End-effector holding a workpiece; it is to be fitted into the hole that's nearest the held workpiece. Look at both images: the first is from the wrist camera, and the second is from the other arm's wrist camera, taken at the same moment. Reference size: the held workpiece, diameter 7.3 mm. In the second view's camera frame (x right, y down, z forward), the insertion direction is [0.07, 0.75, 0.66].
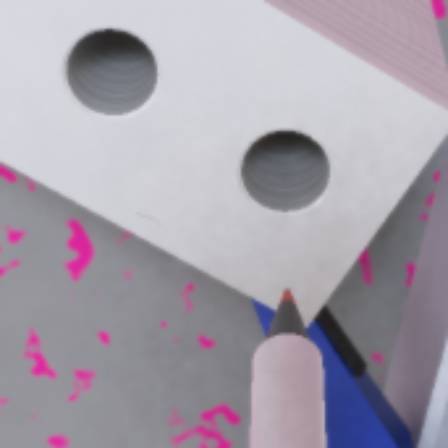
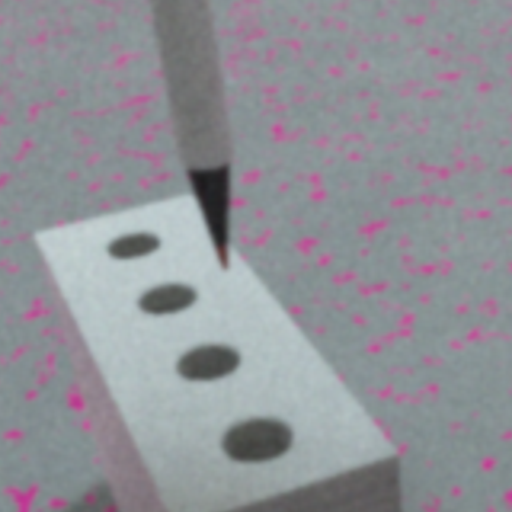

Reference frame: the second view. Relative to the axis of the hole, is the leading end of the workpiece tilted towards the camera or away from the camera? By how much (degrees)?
0°
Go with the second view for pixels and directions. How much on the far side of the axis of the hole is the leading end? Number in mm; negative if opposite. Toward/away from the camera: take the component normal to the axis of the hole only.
-0.7
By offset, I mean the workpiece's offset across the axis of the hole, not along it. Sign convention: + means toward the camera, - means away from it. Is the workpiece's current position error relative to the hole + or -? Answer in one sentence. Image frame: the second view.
The error is +.
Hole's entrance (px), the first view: [285, 173]
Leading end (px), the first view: [287, 291]
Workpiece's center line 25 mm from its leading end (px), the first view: [288, 411]
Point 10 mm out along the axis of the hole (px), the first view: [286, 207]
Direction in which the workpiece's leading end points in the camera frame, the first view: [0.00, -0.48, 0.88]
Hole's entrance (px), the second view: [257, 438]
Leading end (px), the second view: [225, 269]
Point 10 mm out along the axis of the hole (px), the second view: [248, 385]
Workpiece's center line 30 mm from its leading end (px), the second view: [187, 43]
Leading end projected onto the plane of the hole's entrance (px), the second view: [253, 441]
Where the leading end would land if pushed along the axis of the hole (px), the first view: [286, 179]
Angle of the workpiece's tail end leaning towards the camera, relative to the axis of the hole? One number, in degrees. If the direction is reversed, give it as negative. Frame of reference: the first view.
0
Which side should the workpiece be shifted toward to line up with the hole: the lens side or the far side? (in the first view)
the lens side
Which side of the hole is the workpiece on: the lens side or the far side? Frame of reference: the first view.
the far side
